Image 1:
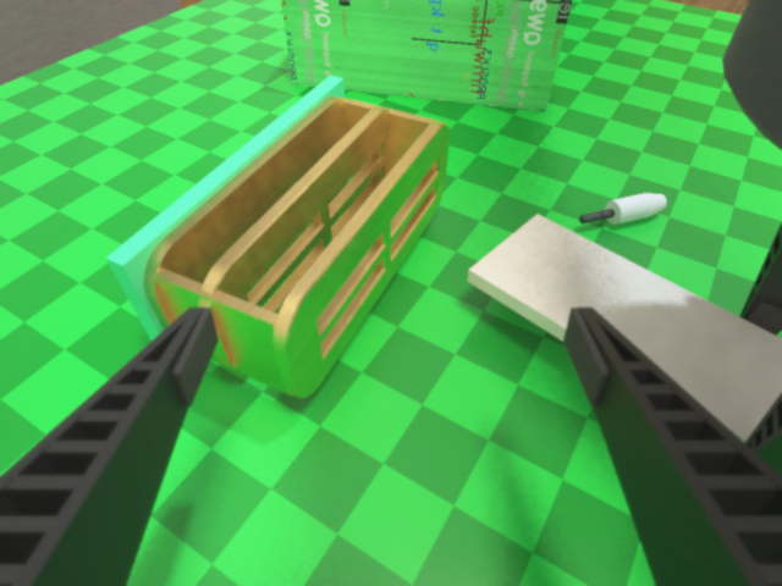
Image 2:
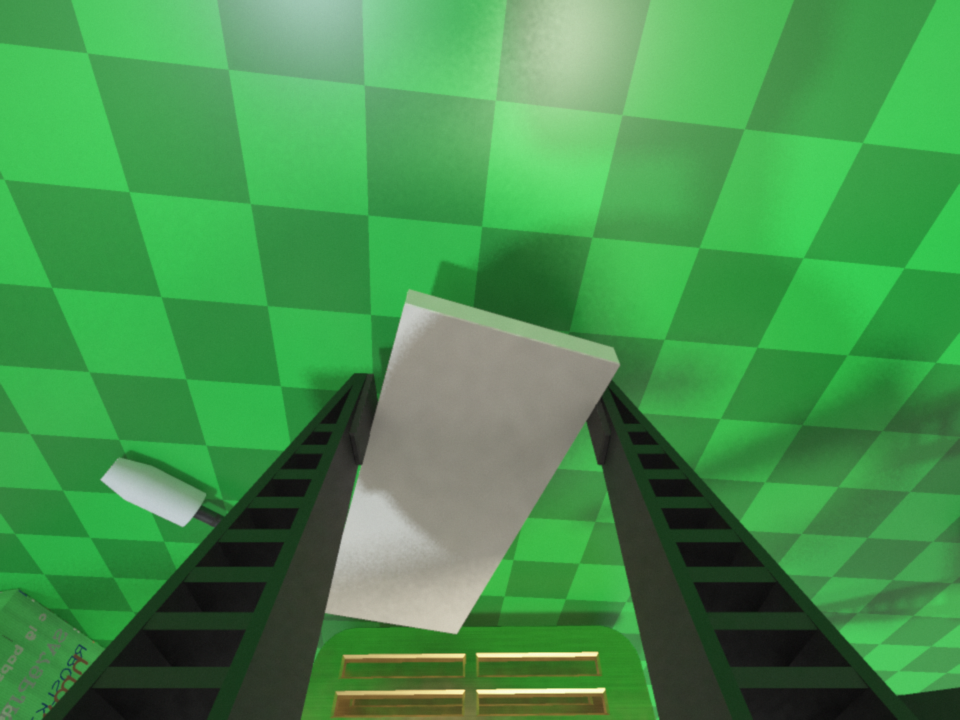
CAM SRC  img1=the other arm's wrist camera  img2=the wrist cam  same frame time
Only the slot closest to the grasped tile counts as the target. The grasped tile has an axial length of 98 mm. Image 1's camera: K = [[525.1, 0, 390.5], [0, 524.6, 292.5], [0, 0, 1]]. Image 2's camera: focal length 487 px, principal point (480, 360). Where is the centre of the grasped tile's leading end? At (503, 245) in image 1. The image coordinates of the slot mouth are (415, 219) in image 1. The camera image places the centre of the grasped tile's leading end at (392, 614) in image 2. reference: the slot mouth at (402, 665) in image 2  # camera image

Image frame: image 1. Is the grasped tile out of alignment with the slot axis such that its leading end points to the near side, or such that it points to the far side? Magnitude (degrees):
14° to the far side

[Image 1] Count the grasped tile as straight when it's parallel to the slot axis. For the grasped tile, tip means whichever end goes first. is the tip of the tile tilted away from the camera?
yes

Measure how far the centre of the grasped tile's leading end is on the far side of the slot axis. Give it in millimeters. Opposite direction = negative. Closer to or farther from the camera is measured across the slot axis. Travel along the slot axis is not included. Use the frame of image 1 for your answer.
0

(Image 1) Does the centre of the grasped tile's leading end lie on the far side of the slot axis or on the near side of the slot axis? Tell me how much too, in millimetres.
0 mm

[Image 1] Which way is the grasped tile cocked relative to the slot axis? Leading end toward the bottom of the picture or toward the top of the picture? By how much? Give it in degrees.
12° up
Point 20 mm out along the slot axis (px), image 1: (471, 236)
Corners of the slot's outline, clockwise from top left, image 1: (437, 183), (436, 195), (391, 259), (391, 247)
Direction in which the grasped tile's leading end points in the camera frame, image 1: [-0.72, -0.51, 0.47]
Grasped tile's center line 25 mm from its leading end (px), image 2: (413, 565)
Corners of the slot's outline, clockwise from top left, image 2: (344, 657), (463, 656), (462, 674), (340, 676)
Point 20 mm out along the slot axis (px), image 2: (396, 634)
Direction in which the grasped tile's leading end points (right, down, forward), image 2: [-0.31, 0.78, 0.55]
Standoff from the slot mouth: 31 mm
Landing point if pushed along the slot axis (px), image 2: (402, 666)
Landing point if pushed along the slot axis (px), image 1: (415, 218)
